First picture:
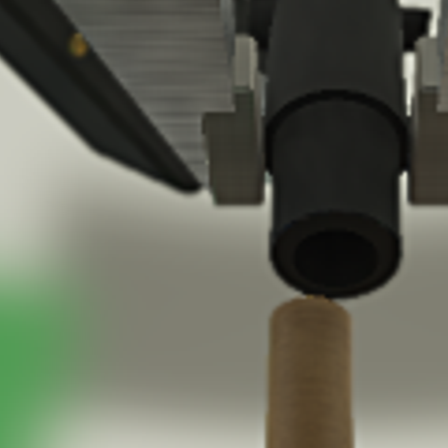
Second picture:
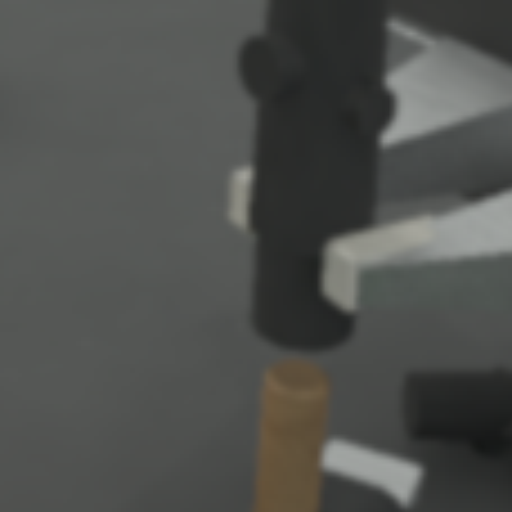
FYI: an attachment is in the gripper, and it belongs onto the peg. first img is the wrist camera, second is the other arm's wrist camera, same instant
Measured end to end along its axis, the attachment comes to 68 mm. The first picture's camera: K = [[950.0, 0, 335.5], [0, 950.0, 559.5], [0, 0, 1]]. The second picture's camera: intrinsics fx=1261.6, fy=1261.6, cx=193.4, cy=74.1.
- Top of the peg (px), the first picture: x=311, y=318
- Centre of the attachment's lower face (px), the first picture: x=335, y=259
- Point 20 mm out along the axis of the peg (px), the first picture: x=312, y=192
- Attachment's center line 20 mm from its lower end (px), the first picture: x=336, y=139
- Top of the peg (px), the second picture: x=297, y=375
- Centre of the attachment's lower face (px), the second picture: x=302, y=323
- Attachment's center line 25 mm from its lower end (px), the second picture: x=313, y=182
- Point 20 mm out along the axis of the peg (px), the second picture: x=307, y=264
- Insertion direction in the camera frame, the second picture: [-0.05, 0.93, 0.35]
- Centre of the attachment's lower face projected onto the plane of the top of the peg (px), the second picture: x=298, y=361
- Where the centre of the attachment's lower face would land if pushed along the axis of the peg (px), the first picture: x=335, y=306
